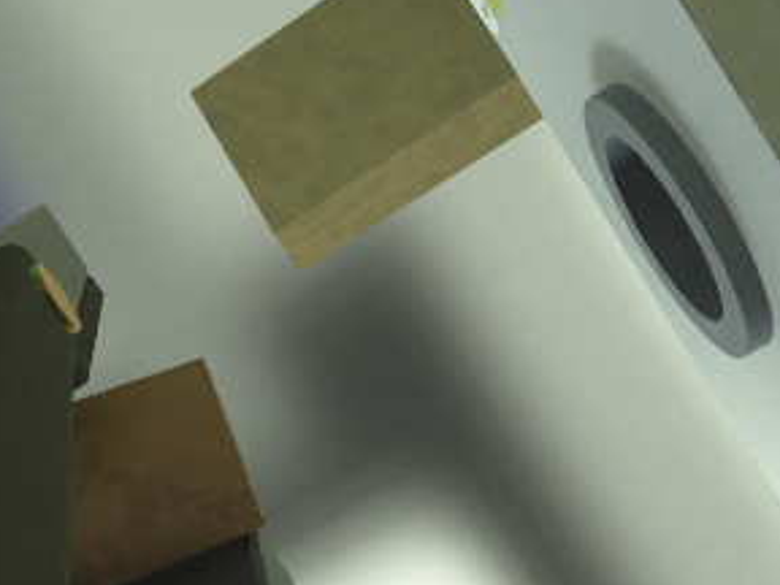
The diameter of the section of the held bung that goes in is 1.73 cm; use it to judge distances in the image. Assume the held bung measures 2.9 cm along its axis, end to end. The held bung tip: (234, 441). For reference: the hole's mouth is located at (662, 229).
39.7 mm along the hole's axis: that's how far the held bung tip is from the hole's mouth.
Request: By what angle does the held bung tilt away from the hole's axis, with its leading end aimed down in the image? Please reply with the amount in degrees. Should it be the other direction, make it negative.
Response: +11
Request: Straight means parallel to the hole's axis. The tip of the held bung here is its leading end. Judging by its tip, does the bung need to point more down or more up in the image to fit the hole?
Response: up
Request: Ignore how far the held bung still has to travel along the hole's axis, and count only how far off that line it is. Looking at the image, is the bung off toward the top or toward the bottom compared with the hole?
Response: It's off toward the top of the image.
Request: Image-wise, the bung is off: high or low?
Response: High
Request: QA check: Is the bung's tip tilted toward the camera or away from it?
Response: The tip is tilted 6° away from the camera.
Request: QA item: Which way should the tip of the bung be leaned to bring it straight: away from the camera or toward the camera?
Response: The tip should be leaned 6° toward the camera.
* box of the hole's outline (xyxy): [605, 137, 723, 321]
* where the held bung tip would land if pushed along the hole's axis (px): (643, 191)
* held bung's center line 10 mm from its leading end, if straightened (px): (141, 498)
